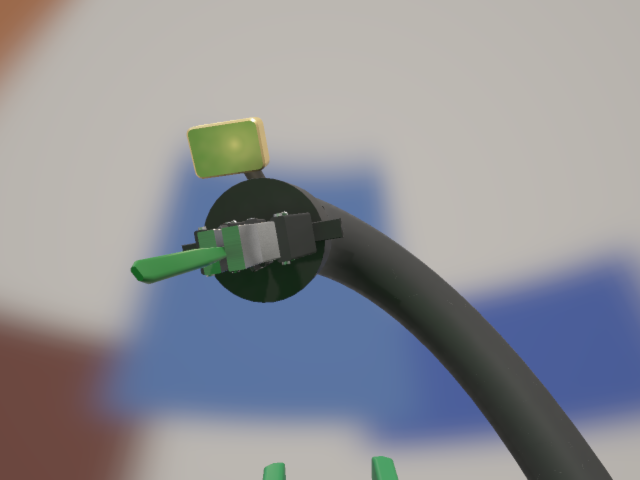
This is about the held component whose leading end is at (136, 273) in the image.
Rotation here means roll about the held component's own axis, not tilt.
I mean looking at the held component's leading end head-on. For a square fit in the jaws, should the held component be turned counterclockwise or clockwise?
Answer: Clockwise

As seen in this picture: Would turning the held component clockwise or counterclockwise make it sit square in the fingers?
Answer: Clockwise

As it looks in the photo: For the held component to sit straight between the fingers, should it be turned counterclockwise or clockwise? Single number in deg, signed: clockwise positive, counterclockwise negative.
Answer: 30

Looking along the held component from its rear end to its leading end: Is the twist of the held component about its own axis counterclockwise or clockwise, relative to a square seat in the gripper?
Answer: Clockwise
